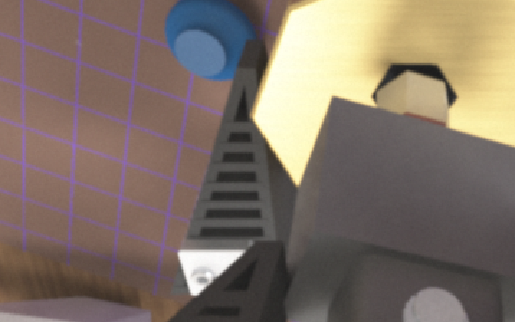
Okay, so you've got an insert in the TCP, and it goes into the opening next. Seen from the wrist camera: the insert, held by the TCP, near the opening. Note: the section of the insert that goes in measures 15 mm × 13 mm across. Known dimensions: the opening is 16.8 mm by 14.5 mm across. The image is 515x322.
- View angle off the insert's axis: 39°
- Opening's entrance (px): (414, 96)

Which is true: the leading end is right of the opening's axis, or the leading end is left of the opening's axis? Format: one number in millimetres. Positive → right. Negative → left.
-0.1
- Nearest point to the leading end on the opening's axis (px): (414, 108)
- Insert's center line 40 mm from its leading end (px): (413, 261)

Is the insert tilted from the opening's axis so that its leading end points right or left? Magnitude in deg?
0°
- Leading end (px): (413, 99)
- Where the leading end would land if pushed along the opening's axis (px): (413, 88)

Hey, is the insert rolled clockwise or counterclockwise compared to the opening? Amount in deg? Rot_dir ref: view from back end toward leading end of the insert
Clockwise, 20°

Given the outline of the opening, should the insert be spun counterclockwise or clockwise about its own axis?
Counterclockwise

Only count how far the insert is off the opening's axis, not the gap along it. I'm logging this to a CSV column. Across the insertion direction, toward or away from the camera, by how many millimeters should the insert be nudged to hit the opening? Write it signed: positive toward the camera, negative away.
-2.1
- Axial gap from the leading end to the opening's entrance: 4.3 mm

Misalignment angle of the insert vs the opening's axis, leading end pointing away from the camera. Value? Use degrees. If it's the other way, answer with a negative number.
-7

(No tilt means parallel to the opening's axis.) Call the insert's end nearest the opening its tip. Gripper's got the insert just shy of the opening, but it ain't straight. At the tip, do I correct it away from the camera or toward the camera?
Away
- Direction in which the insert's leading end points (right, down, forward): [0.00, -0.69, 0.72]
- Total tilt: 7°
